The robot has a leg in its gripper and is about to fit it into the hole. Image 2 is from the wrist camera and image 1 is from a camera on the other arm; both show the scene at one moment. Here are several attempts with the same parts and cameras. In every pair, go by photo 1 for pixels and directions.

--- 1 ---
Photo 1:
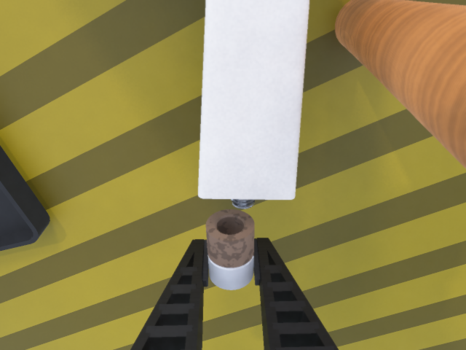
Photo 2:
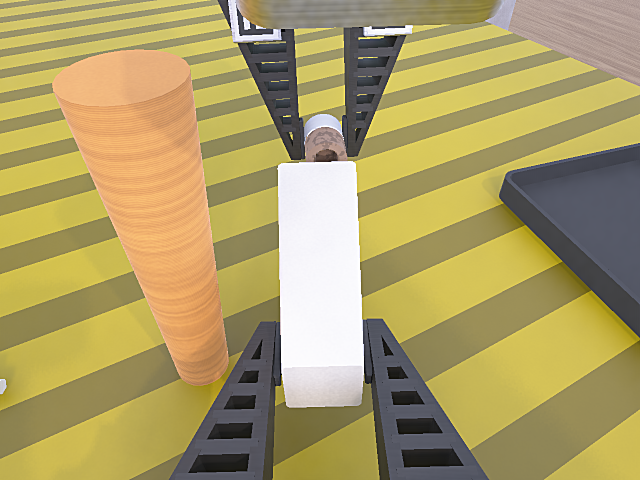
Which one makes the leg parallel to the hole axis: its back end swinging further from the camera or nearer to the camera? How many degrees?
1° nearer

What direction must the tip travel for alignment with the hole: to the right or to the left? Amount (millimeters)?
4.3 mm left

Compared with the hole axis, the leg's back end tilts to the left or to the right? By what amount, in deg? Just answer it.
3° right

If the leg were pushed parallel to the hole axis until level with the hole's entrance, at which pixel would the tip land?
(242, 220)

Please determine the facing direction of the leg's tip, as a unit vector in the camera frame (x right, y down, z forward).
[-0.03, 0.86, 0.50]

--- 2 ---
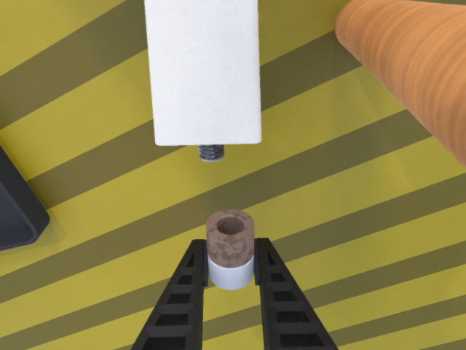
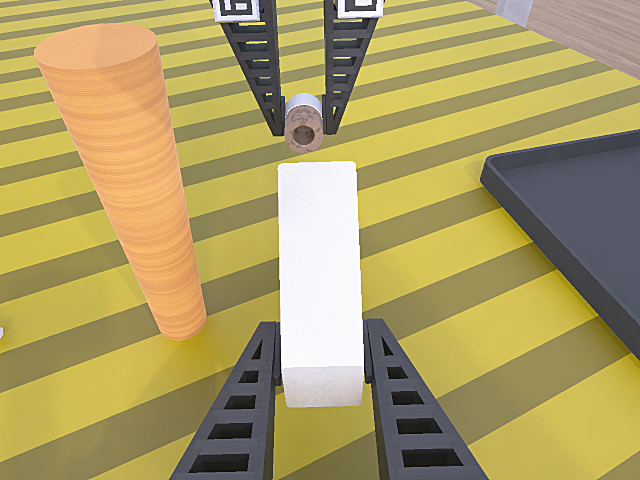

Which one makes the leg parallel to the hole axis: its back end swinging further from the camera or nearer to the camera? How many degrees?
0°

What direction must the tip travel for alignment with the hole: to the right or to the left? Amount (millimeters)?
5.1 mm right

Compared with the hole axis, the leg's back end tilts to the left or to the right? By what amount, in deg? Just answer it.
0°

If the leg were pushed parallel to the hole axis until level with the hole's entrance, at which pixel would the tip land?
(215, 219)

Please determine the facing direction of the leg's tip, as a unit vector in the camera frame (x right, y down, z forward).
[0.02, 0.86, 0.52]
